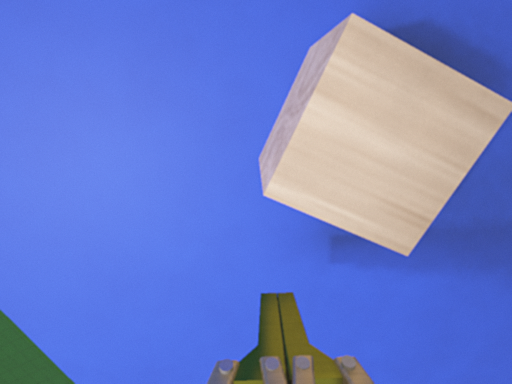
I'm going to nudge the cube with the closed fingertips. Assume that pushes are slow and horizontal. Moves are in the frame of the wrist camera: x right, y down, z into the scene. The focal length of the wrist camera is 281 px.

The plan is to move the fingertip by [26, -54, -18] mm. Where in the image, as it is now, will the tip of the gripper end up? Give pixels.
[343, 197]

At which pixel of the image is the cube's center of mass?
[352, 138]

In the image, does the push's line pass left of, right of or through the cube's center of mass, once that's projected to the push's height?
Through it

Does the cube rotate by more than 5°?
No

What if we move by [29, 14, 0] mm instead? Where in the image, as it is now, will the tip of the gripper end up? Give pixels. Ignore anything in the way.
[337, 339]

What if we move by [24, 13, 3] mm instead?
[326, 333]

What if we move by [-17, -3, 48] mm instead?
[245, 274]

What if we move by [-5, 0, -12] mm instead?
[267, 321]
